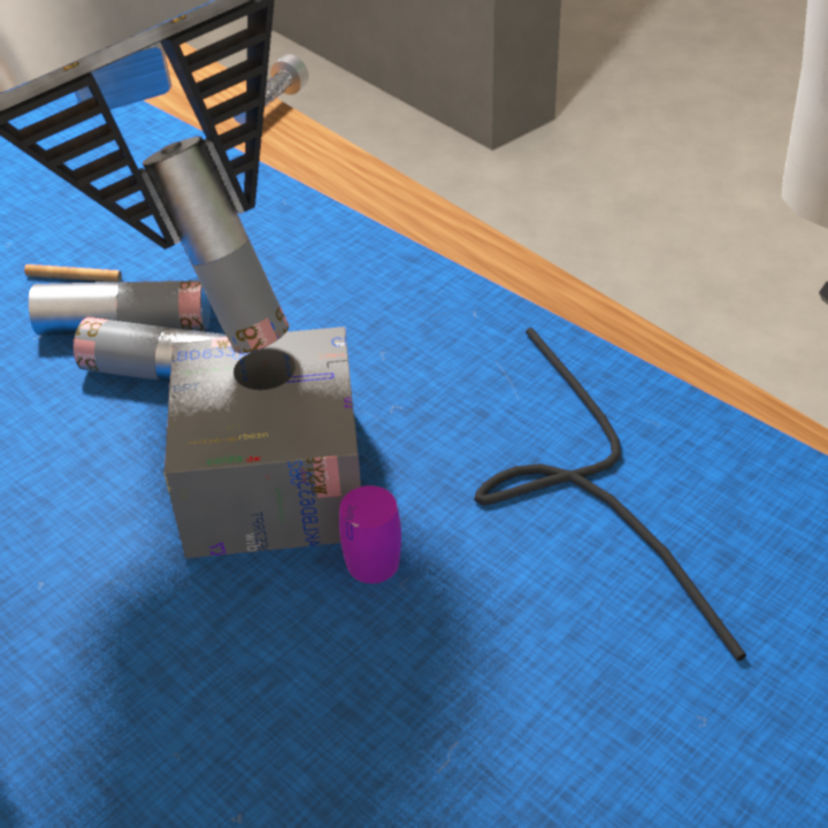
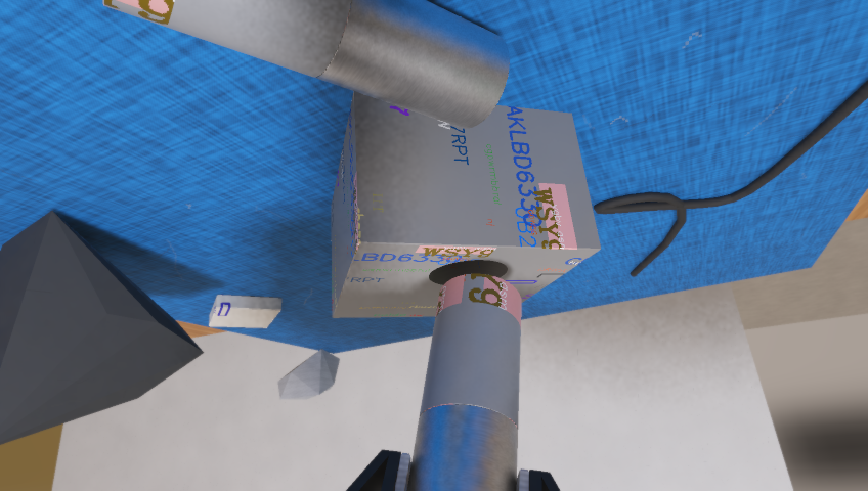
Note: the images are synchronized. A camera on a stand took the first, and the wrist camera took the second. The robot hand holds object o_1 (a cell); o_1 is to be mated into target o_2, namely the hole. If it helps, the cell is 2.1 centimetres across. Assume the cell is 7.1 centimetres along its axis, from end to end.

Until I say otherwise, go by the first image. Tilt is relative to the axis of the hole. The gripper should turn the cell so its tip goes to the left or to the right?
So the tip goes to the left.
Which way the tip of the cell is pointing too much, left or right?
It points too much to the right.
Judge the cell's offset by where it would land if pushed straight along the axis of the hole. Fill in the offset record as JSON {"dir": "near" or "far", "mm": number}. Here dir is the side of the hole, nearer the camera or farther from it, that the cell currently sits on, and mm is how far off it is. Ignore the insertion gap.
{"dir": "far", "mm": 5.9}
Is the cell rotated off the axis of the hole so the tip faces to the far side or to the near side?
near side
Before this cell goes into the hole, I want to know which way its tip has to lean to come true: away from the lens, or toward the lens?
Away from the lens
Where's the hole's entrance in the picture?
[264, 369]
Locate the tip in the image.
[261, 338]
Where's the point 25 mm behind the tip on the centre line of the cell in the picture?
[231, 274]
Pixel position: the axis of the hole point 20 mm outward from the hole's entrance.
[257, 324]
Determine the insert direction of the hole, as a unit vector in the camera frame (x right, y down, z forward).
[0.03, 0.73, 0.68]
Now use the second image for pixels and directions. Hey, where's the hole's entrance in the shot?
[468, 273]
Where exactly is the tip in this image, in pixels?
[480, 299]
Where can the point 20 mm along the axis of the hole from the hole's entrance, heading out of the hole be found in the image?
[476, 347]
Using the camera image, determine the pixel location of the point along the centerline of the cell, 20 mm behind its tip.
[473, 368]
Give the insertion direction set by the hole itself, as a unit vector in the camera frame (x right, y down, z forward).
[-0.08, -0.93, 0.37]
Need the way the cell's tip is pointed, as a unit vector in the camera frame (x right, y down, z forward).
[0.14, -0.72, 0.68]
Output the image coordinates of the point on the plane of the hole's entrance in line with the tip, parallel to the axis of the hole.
[476, 266]
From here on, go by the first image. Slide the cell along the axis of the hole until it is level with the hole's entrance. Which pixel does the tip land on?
[264, 358]
